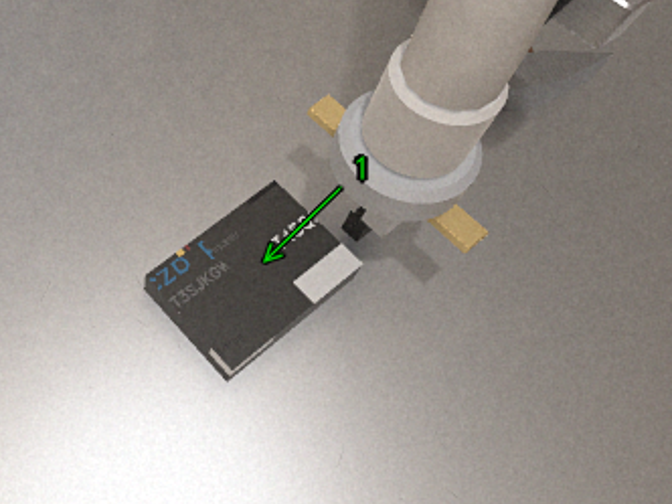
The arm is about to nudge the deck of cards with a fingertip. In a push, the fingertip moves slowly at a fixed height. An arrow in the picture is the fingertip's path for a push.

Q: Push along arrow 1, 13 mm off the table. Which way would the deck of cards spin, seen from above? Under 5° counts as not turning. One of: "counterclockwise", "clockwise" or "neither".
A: neither
